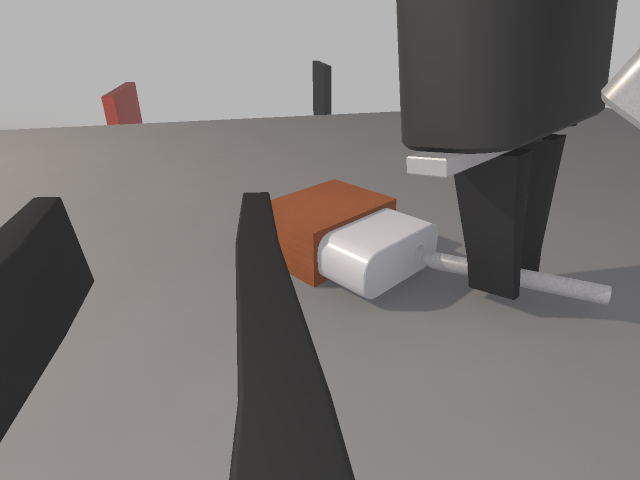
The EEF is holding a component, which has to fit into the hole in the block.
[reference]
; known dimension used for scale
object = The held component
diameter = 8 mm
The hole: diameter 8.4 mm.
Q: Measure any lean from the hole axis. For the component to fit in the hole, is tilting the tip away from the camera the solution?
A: Yes
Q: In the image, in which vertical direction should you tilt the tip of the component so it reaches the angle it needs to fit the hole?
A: Up
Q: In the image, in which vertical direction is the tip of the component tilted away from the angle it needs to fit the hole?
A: Down
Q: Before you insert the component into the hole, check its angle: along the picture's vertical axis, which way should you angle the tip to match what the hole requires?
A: Up
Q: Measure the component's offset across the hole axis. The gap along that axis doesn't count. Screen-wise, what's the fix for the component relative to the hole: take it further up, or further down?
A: Take it further up on the screen.
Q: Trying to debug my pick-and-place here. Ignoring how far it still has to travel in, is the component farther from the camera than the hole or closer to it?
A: Farther
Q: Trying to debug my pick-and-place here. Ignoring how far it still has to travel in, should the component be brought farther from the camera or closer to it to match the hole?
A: Closer
